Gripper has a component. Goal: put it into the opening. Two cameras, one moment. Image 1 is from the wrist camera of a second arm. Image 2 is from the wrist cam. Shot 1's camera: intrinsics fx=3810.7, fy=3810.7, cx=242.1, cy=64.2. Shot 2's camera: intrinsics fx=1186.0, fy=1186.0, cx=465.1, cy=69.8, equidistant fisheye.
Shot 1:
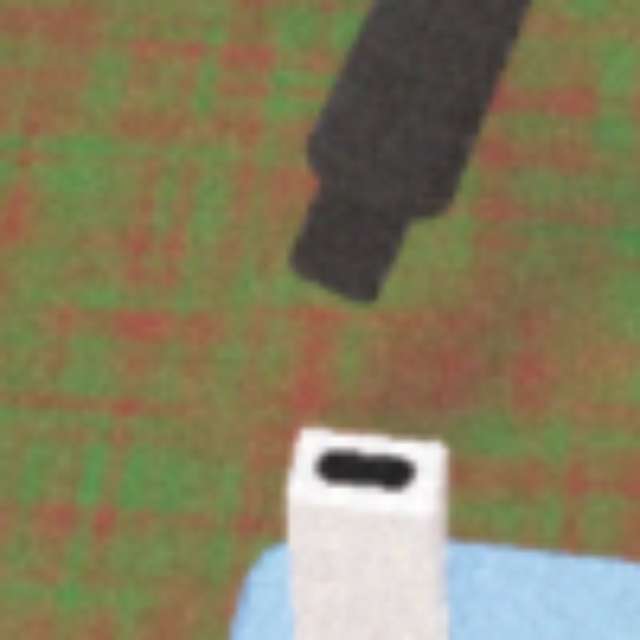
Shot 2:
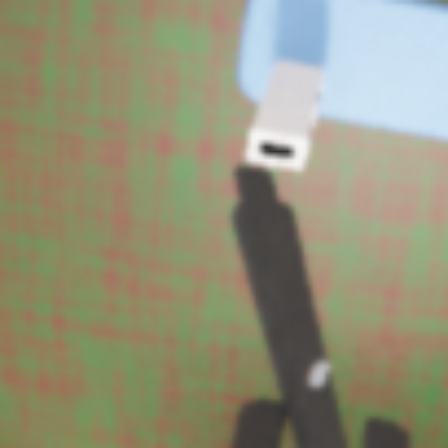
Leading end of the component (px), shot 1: [333, 275]
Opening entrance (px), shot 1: [365, 469]
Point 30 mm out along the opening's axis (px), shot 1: [356, 200]
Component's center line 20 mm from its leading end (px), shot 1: [404, 113]
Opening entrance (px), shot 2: [276, 150]
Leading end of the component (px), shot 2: [252, 172]
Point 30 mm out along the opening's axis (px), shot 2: [254, 227]
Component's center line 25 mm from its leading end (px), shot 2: [272, 255]
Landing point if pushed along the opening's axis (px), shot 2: [266, 131]
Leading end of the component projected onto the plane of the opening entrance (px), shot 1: [340, 427]
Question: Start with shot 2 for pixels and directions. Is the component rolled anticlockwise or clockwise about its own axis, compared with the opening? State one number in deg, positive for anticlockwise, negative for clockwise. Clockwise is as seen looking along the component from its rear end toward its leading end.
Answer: -10
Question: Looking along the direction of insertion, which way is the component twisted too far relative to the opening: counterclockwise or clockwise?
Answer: clockwise
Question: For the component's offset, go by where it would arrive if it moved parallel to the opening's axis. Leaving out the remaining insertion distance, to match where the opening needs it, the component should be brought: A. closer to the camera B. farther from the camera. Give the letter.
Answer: B
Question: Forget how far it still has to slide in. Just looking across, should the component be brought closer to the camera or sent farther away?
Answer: farther away
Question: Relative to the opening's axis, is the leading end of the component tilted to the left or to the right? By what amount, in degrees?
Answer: 17 deg left
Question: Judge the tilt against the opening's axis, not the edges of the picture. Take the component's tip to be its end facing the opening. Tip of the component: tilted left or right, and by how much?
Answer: Left by 17°
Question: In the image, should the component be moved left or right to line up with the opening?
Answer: Right
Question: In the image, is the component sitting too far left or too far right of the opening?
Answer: Left
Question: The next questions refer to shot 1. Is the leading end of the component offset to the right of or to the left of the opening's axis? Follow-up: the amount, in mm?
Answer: 2 mm left
